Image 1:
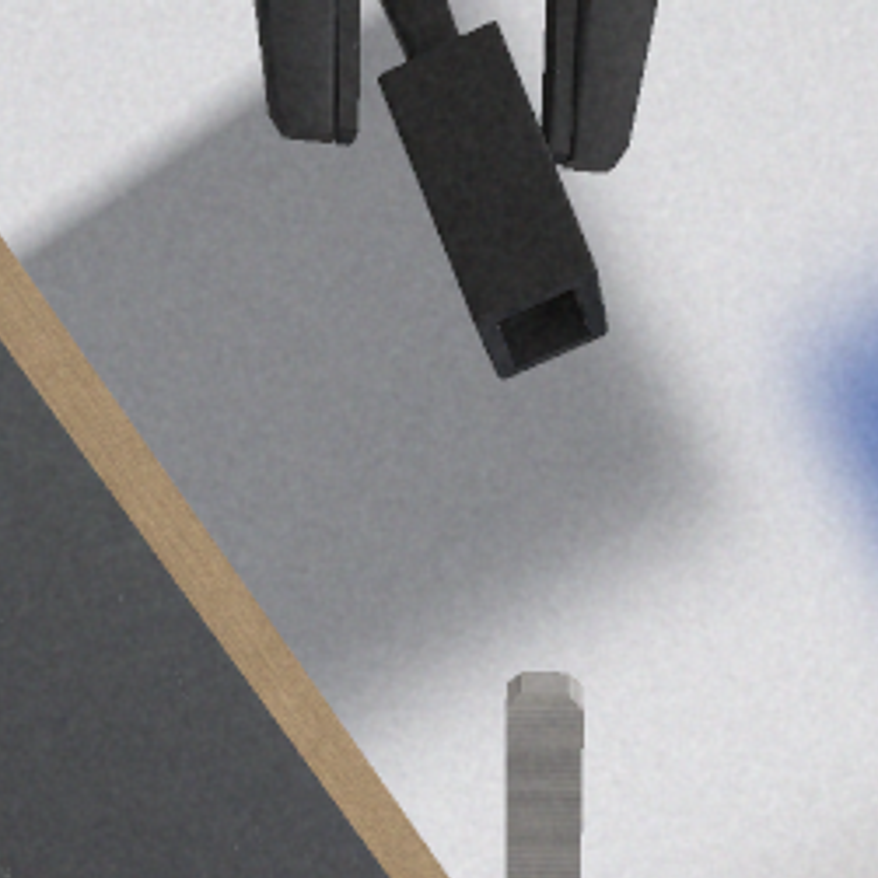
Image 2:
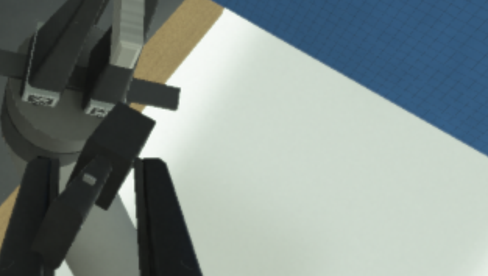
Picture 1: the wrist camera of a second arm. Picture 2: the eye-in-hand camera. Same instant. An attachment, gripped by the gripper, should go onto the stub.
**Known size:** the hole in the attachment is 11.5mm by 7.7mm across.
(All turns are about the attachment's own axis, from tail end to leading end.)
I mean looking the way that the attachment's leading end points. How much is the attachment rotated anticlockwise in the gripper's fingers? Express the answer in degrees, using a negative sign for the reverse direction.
-23

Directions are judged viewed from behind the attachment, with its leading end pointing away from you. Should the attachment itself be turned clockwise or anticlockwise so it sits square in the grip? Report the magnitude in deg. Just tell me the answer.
23° anticlockwise

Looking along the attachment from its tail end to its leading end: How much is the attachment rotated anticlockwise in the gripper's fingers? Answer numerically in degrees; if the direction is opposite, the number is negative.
-23
